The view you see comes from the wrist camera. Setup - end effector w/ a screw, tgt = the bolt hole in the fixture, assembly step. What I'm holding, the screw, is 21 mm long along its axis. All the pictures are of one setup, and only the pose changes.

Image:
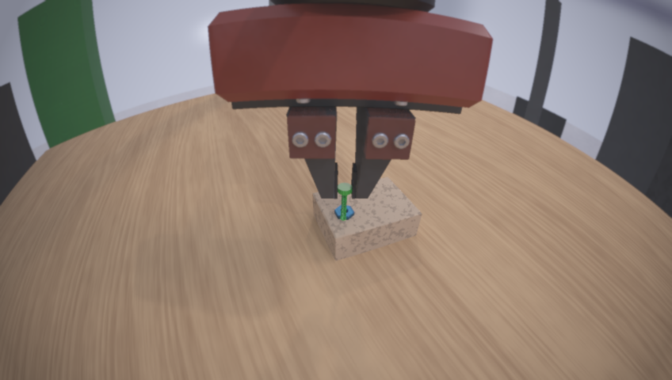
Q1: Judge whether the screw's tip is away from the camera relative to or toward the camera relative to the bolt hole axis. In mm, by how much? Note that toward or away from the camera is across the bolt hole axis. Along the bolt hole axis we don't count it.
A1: 7.4 mm toward
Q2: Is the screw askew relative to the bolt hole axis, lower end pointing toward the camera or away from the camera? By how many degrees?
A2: 0 degrees
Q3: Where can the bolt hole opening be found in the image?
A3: (344, 210)
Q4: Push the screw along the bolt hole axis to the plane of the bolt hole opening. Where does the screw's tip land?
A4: (343, 219)
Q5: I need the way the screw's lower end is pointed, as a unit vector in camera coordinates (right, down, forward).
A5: [-0.02, 0.81, 0.59]

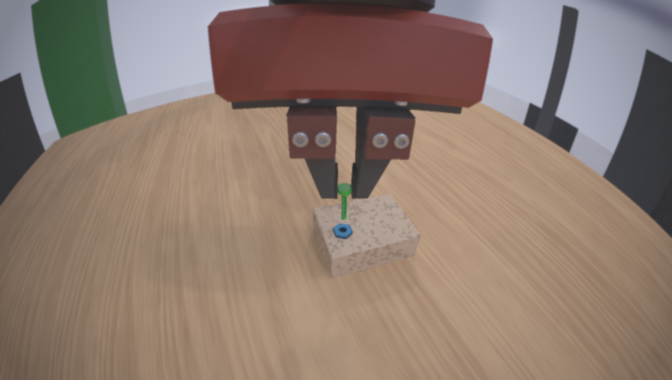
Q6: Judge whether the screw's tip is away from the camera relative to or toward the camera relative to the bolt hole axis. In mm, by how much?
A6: 0.3 mm away
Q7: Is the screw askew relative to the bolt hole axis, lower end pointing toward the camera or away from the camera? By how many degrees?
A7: 2 degrees away
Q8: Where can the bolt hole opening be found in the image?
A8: (342, 229)
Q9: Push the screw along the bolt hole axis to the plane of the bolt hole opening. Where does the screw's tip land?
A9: (343, 229)
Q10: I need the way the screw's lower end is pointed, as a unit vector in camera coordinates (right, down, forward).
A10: [0.00, 0.78, 0.62]

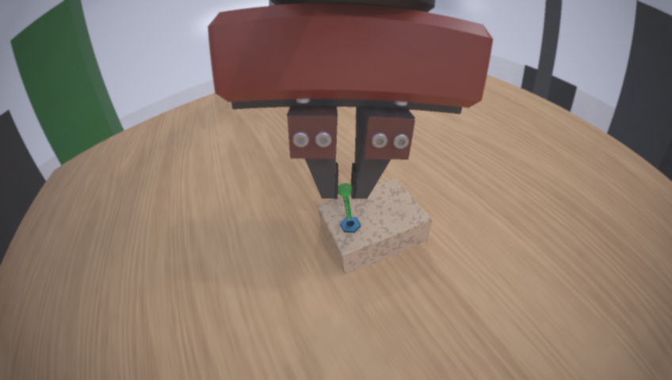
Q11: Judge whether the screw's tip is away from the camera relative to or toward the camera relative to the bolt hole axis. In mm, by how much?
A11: 3.0 mm away
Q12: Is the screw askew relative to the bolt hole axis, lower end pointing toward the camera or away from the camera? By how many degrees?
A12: 0 degrees
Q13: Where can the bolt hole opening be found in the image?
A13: (350, 222)
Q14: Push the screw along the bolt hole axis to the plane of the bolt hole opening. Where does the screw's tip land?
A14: (349, 218)
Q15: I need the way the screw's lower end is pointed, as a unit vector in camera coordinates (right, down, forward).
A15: [0.15, 0.76, 0.64]

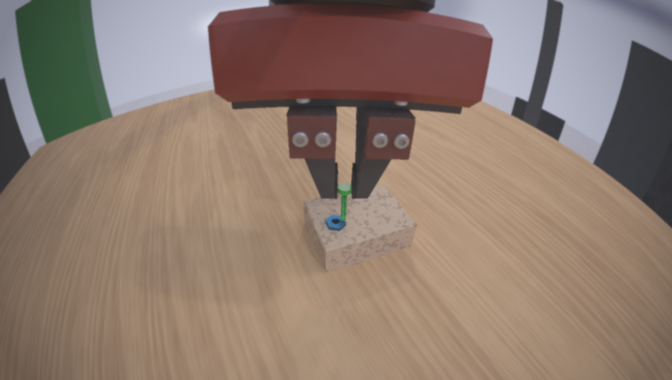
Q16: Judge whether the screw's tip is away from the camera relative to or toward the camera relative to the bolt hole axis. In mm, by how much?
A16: 1.4 mm away
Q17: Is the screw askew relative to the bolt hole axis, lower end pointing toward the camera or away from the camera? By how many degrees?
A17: 1 degree toward
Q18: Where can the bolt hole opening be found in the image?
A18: (335, 220)
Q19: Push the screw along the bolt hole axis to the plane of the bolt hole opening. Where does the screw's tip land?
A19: (343, 219)
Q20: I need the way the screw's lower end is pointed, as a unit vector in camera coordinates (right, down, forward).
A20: [-0.02, 0.81, 0.59]

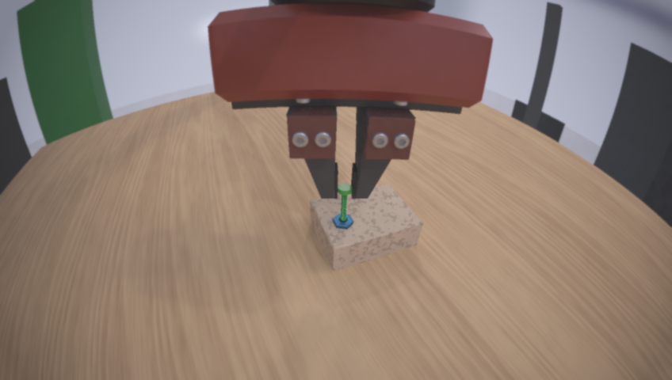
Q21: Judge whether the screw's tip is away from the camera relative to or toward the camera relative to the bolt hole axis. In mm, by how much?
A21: 0.0 mm
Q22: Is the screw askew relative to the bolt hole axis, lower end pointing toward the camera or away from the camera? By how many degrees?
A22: 0 degrees
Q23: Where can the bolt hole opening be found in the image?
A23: (343, 219)
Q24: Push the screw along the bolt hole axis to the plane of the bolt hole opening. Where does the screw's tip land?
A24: (343, 219)
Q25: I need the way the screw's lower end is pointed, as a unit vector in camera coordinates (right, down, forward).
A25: [-0.02, 0.81, 0.59]

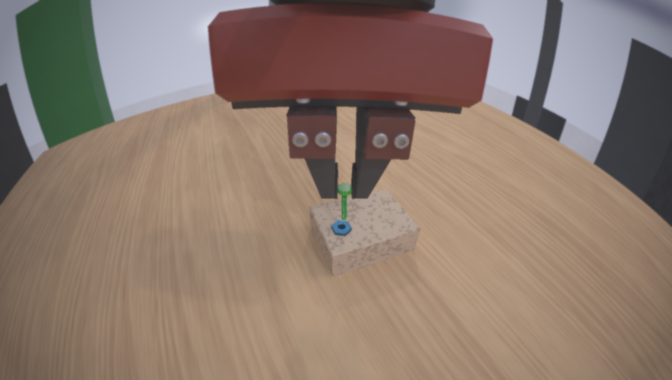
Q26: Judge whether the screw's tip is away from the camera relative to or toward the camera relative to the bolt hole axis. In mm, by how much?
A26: 0.7 mm away
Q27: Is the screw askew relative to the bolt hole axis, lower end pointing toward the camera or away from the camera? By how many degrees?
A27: 1 degree away
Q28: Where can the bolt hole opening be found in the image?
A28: (341, 226)
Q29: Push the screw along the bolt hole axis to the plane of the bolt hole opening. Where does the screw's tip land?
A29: (343, 225)
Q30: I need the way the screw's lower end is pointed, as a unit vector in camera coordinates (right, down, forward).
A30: [0.01, 0.79, 0.61]

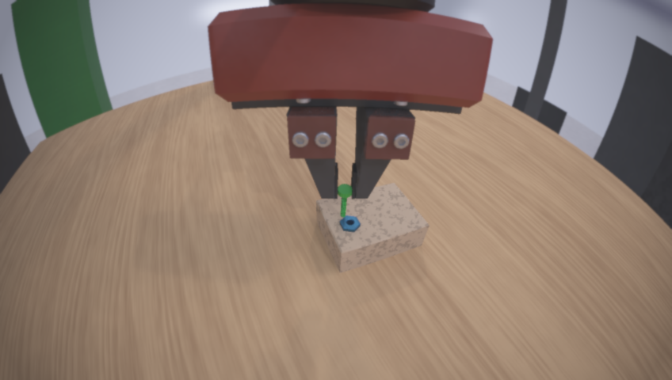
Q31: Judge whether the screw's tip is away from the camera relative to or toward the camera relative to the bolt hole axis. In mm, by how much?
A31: 3.7 mm away
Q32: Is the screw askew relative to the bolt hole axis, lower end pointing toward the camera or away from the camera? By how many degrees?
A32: 7 degrees away
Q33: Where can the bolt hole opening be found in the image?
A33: (350, 221)
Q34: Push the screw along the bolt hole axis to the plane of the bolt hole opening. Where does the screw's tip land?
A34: (342, 216)
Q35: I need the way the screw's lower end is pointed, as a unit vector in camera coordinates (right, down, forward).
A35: [-0.03, 0.68, 0.73]

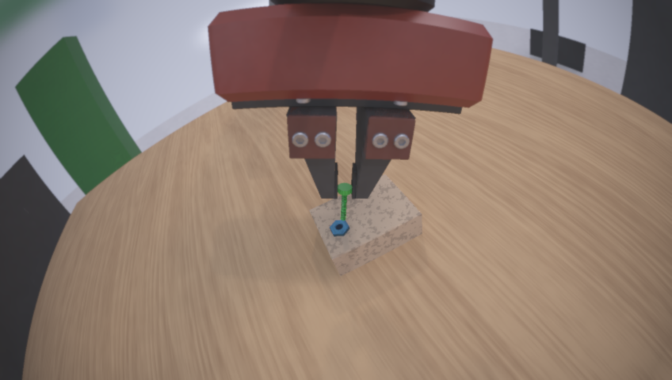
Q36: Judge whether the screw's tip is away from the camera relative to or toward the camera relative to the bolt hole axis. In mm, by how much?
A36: 0.0 mm
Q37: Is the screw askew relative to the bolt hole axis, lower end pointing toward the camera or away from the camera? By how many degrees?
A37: 2 degrees toward
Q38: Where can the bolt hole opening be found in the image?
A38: (338, 226)
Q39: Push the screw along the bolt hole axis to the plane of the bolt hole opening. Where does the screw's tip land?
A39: (345, 224)
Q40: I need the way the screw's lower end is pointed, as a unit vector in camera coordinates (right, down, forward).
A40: [-0.02, 0.81, 0.59]
